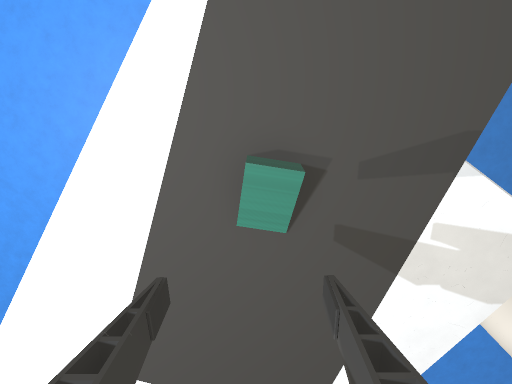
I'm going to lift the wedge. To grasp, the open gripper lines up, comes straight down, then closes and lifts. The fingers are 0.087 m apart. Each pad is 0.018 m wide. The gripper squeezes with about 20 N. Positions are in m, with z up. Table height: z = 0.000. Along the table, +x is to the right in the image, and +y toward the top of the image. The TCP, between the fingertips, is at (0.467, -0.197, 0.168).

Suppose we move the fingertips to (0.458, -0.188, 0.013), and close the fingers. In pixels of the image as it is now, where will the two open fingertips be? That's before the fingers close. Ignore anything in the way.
(203, 189) and (284, 188)

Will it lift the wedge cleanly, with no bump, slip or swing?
No.

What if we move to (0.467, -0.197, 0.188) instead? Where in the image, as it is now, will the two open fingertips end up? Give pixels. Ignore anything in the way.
(157, 316) and (331, 314)

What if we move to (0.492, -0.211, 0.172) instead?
(213, 314) and (367, 313)

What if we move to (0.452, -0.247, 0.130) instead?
(171, 313) and (287, 311)

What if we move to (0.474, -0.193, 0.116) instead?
(198, 239) and (317, 237)
